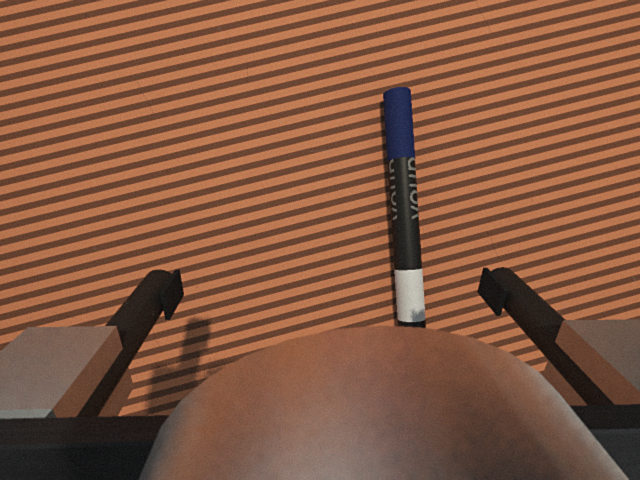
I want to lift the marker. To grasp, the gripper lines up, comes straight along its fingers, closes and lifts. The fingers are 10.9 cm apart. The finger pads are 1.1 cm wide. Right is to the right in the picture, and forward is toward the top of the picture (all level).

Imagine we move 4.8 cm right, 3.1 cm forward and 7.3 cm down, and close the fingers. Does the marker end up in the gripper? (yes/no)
yes

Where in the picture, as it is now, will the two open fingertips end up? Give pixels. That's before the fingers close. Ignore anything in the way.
[312, 213] and [497, 213]

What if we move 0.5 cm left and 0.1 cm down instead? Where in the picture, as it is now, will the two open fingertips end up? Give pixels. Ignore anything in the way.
[168, 282] and [464, 279]

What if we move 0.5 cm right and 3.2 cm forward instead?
[195, 193] and [491, 194]

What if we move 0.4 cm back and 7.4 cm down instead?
[228, 274] and [416, 272]

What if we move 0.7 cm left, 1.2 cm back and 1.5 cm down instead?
[178, 308] and [445, 305]

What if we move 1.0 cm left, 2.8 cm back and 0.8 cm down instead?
[163, 352] and [445, 347]

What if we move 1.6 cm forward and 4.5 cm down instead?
[215, 238] and [434, 237]

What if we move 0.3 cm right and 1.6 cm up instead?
[173, 287] and [512, 284]
